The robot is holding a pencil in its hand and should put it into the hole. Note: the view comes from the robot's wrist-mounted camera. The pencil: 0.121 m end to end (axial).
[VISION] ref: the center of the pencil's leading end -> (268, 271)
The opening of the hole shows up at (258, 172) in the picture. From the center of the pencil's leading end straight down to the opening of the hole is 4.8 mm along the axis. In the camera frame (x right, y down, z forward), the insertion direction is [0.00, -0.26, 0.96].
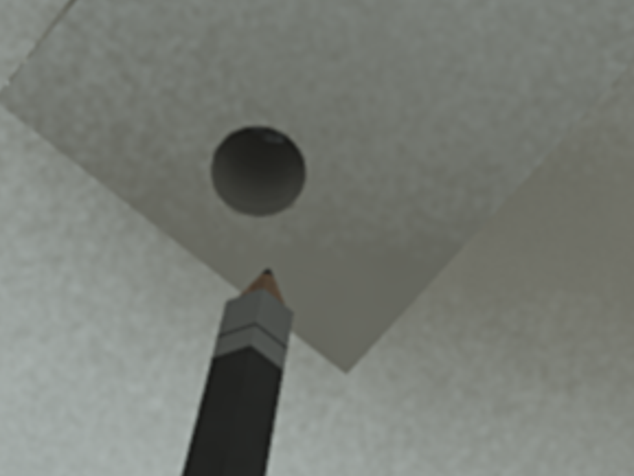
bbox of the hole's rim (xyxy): [210, 127, 305, 217]
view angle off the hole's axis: 19°
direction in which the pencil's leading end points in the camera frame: [0.00, -0.26, 0.96]
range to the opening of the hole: 21.6 cm
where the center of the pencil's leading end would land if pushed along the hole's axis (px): (271, 255)
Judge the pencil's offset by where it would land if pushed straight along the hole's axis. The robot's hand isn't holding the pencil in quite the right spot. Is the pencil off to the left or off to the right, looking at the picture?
It's off to the right.
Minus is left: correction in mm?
-3 mm
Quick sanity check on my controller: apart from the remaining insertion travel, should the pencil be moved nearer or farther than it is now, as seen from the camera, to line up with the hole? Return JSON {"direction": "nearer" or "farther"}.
{"direction": "nearer"}
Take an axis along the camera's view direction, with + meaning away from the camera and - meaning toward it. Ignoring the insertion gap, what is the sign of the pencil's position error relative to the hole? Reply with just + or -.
+
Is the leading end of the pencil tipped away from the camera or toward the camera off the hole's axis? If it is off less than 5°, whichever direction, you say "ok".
ok
